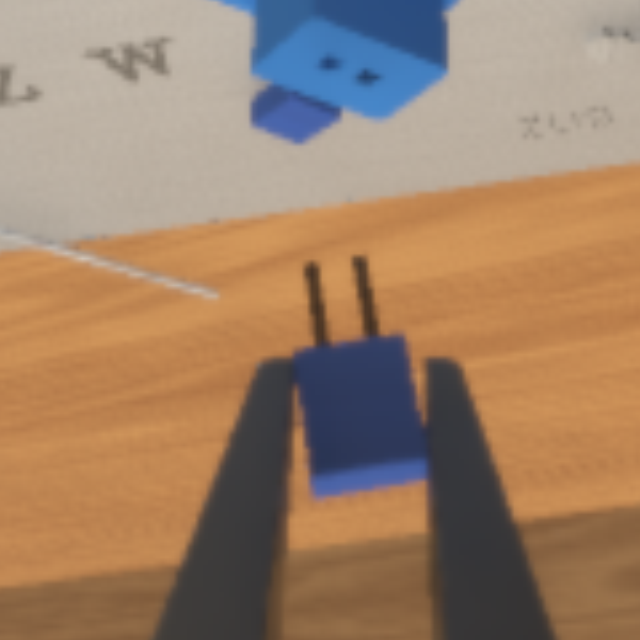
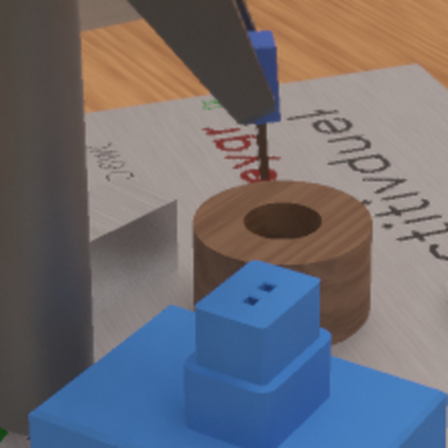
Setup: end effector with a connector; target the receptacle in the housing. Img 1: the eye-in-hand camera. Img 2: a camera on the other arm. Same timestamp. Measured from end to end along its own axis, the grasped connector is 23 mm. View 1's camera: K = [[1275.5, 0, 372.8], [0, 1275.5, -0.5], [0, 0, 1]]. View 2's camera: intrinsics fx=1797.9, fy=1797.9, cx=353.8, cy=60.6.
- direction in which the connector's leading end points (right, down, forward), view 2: [0.05, 0.97, 0.24]
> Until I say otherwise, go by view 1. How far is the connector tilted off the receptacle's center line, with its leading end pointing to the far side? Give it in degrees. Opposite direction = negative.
3
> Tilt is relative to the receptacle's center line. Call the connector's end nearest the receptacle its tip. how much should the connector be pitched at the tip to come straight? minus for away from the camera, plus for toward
+3°
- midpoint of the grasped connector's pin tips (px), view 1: [334, 262]
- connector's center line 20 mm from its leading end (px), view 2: [256, 55]
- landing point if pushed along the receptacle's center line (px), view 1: [338, 76]
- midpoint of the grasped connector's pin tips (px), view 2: [263, 174]
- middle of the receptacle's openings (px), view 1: [349, 72]
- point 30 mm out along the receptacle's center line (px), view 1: [346, 321]
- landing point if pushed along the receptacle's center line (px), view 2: [264, 296]
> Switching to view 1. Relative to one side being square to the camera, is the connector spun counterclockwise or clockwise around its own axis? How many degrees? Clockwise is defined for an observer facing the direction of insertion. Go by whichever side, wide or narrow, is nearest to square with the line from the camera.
Can't tell exactly from this view: somewhere between 17 deg clockwise and 23 deg counterclockwise. A closer look or another angle would help.
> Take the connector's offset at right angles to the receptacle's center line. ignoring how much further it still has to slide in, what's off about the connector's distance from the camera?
it's too far
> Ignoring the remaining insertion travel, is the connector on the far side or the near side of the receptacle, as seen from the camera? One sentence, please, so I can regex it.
It is on the far side.
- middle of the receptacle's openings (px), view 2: [258, 293]
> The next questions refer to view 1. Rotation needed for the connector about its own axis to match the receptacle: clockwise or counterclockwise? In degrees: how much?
clockwise, 35 deg
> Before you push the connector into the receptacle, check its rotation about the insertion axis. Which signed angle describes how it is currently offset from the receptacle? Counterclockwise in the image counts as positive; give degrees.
+35°
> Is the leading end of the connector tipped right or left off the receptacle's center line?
left
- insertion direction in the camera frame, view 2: [-0.02, 0.92, 0.39]
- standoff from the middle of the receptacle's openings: 23 mm
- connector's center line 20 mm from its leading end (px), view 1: [365, 450]
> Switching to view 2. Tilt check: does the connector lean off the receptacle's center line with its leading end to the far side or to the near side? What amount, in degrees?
near side, 9 deg
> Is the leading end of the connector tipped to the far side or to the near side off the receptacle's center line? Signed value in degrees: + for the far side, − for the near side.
-9
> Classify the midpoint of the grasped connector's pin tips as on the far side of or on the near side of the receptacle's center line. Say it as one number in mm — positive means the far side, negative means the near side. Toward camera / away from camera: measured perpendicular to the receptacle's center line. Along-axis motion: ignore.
-1
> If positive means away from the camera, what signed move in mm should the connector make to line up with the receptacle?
+1 mm
